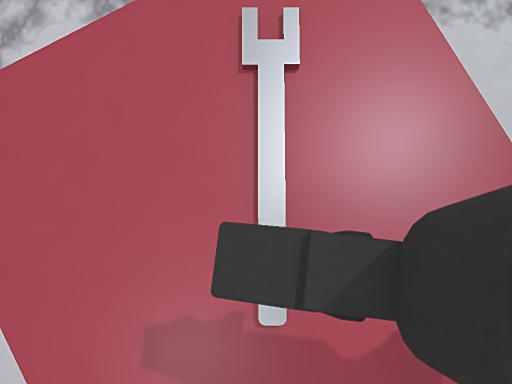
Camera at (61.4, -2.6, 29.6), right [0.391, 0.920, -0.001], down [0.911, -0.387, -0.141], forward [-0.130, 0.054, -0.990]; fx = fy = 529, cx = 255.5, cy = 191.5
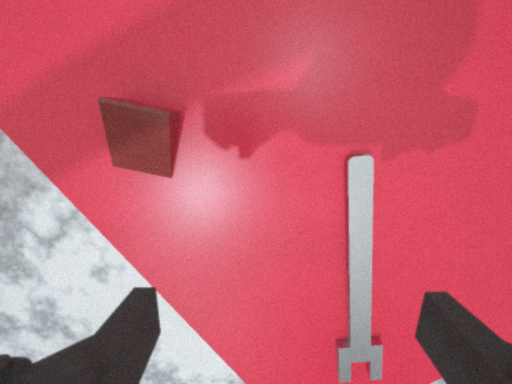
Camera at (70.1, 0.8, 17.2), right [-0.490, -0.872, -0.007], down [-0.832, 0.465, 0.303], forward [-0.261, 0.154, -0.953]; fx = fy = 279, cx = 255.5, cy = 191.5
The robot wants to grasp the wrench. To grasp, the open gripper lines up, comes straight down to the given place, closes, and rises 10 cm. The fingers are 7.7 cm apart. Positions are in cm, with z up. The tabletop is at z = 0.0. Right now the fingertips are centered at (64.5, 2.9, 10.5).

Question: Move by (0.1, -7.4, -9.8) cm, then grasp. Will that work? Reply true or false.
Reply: false

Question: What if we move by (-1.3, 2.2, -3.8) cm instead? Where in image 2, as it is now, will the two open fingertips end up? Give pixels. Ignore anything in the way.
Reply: (164, 291) and (334, 294)

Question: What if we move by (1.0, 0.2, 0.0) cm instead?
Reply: (132, 290) and (400, 294)
